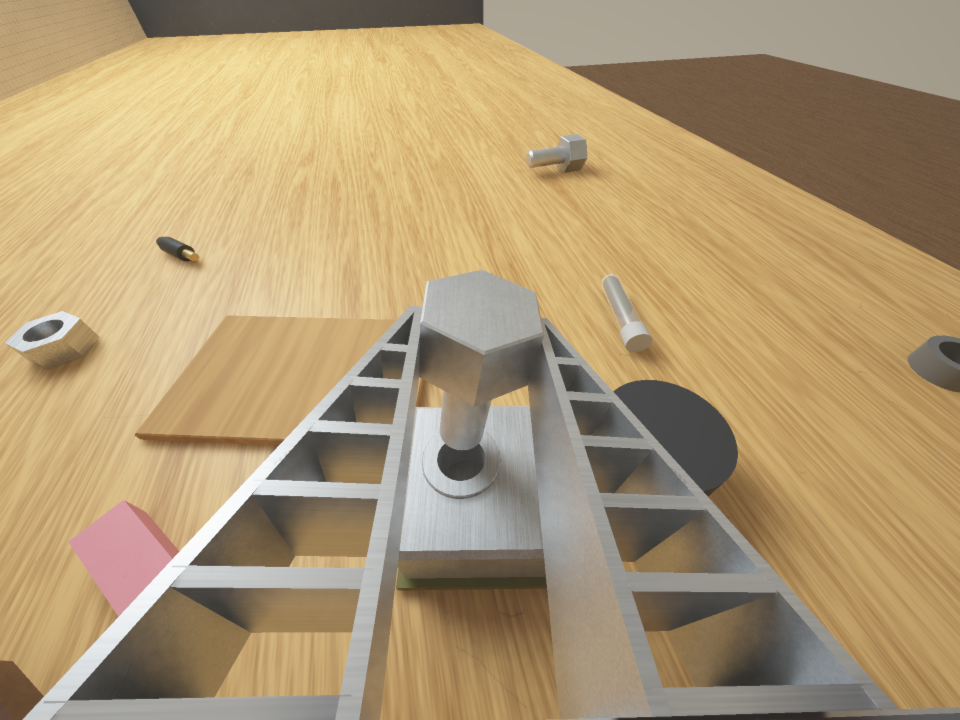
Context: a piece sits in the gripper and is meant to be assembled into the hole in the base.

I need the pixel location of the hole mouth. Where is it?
[461, 457]
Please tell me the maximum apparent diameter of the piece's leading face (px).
32
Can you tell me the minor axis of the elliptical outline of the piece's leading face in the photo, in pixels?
28
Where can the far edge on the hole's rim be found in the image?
[459, 436]
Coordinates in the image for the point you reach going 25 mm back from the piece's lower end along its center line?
[469, 383]
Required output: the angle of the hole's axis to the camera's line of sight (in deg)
28
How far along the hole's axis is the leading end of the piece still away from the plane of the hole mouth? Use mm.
6.8 mm
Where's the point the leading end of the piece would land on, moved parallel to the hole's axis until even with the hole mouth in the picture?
[461, 444]
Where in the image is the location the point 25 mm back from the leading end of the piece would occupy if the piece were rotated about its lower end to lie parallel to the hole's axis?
[456, 385]
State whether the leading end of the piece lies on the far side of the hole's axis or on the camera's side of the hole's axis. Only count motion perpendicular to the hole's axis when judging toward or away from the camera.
far side
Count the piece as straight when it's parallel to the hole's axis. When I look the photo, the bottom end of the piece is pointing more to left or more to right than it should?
left
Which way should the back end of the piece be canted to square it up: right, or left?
It should be canted left.
